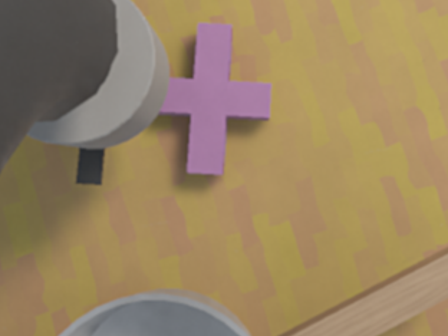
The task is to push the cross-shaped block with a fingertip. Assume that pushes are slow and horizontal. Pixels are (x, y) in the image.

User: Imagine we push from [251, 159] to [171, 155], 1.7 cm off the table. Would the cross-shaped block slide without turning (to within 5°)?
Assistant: No.
